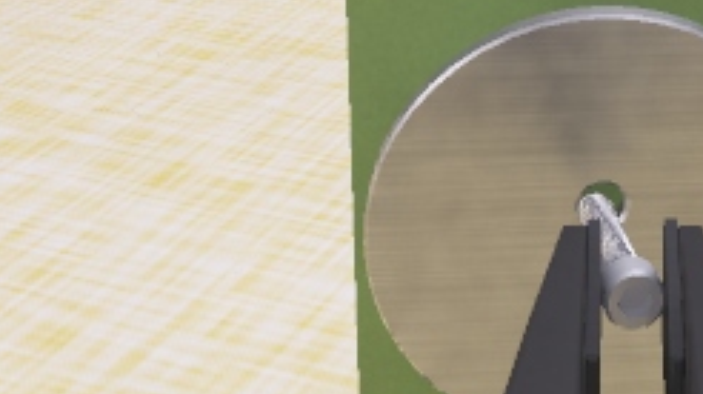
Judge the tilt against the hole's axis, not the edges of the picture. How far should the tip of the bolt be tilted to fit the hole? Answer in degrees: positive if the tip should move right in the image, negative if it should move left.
+6.7°
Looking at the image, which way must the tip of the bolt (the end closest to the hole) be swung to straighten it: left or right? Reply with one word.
right
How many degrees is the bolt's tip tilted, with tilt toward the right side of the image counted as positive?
-6.7°
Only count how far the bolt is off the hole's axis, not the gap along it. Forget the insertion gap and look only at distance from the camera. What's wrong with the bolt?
Too close to the camera.
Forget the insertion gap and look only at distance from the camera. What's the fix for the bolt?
Move it away from the camera.
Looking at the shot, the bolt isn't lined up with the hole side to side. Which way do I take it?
Right
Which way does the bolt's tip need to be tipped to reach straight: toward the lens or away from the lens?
Toward the lens, by 5.8°.
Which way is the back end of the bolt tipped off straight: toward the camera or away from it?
The back end is tipped toward the camera.
